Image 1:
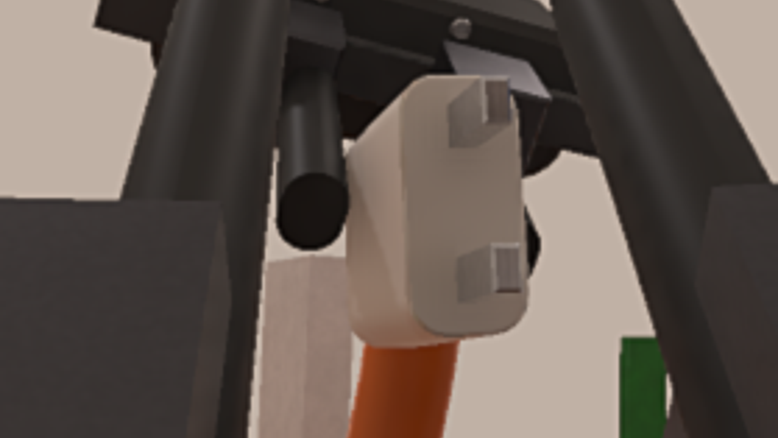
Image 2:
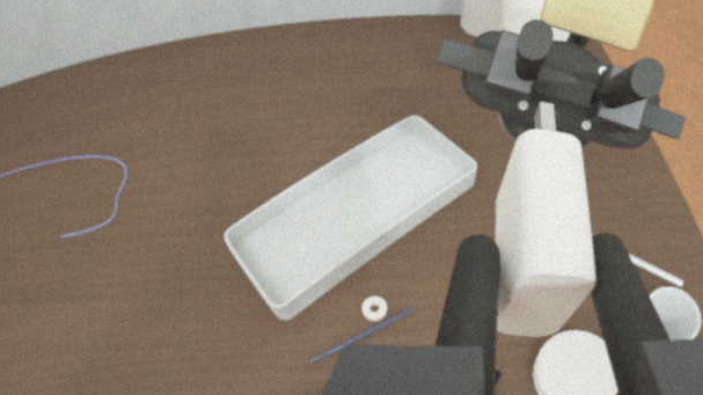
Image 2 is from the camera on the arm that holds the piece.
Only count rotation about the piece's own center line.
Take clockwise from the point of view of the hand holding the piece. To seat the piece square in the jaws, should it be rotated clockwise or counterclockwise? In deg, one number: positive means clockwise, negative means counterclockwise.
-14
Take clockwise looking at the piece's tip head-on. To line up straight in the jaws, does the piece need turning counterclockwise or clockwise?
Clockwise
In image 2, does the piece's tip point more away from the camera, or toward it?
Away
